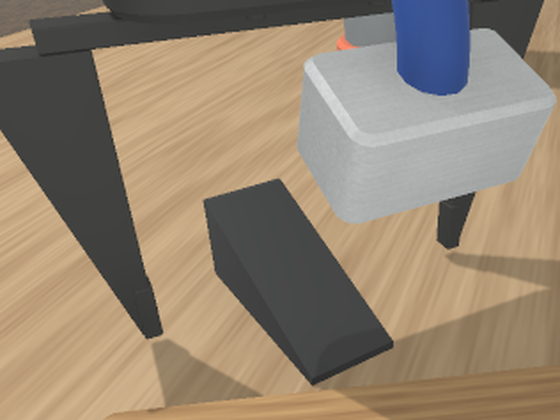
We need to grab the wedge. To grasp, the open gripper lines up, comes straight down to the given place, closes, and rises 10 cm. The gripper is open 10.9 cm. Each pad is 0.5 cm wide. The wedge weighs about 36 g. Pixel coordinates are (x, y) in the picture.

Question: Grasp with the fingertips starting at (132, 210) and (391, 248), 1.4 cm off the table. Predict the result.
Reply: It slips out as the fingers close.
